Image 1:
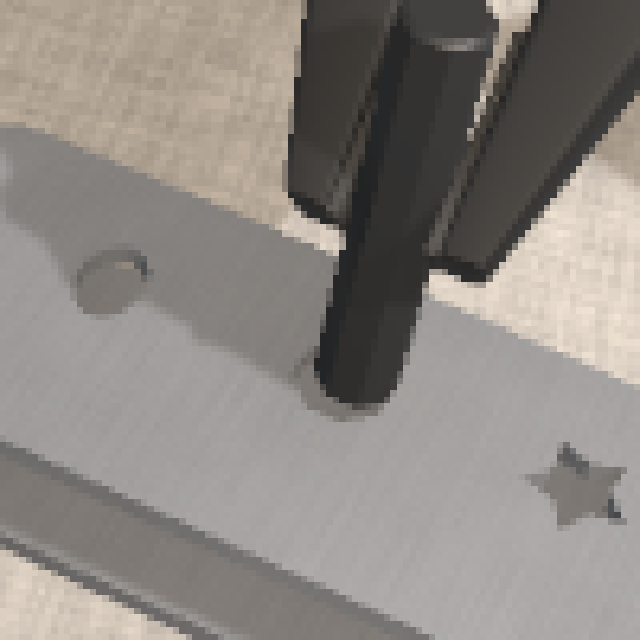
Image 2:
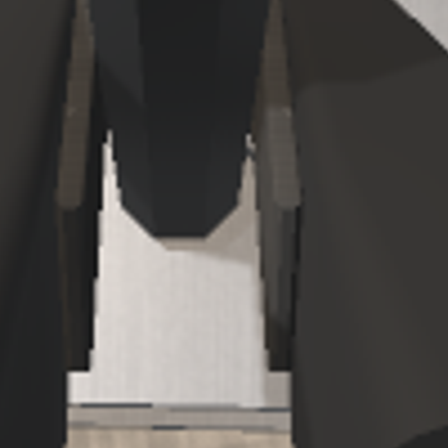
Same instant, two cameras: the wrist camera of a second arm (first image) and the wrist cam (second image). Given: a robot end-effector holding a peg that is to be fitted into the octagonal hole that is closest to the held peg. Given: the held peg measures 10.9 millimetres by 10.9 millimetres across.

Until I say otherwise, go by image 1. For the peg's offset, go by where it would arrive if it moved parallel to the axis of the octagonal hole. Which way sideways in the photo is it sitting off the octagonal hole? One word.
right

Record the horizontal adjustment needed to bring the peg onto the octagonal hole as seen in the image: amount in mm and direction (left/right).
2 mm left
